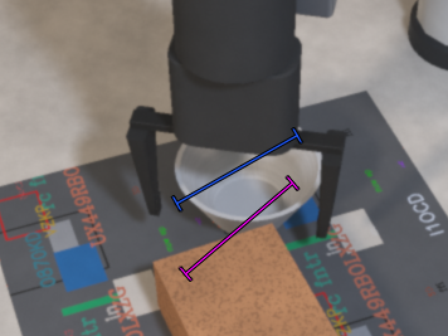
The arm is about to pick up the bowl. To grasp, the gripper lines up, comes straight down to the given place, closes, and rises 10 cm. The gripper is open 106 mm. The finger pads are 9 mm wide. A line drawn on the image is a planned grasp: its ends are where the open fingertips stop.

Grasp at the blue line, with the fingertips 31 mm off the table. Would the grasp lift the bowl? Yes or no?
Yes
